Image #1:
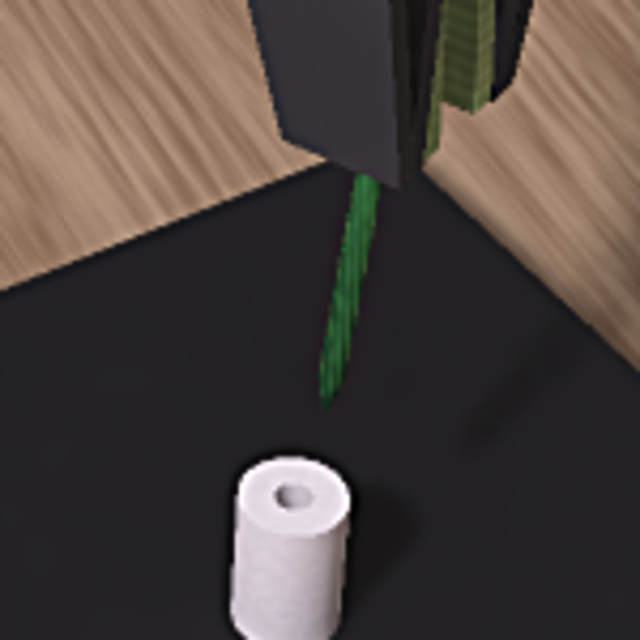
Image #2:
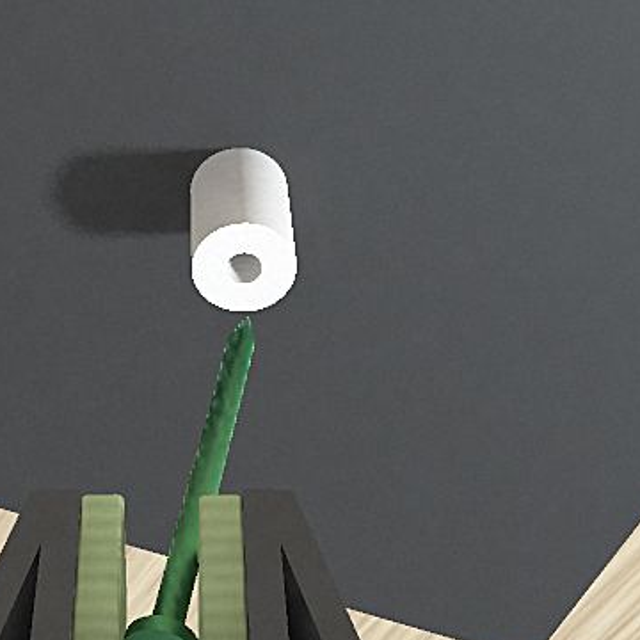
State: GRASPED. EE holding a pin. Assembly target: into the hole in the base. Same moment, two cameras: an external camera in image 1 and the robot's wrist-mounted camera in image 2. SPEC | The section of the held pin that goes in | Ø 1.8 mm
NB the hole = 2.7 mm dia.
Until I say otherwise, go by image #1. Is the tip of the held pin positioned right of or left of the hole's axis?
Right
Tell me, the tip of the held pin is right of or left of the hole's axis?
Right
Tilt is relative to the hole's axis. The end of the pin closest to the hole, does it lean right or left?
It leans left.
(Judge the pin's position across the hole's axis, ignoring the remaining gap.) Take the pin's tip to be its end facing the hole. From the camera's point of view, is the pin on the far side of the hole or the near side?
The near side
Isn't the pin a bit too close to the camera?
Yes
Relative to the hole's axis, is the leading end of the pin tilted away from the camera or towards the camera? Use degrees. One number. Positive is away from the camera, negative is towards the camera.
-9
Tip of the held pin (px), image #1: (325, 410)
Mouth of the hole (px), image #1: (293, 496)
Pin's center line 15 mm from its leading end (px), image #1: (360, 227)
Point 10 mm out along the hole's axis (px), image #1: (301, 392)
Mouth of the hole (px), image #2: (244, 268)
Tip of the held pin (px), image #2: (247, 318)
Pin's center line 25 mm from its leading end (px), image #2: (180, 572)
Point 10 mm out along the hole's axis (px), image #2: (249, 346)
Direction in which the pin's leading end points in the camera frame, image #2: [0.19, -0.57, 0.80]
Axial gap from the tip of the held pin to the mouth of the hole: 9.4 mm
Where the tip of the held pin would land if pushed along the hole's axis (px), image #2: (242, 246)
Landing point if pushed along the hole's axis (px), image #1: (317, 507)
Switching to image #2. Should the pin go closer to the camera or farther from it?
Farther
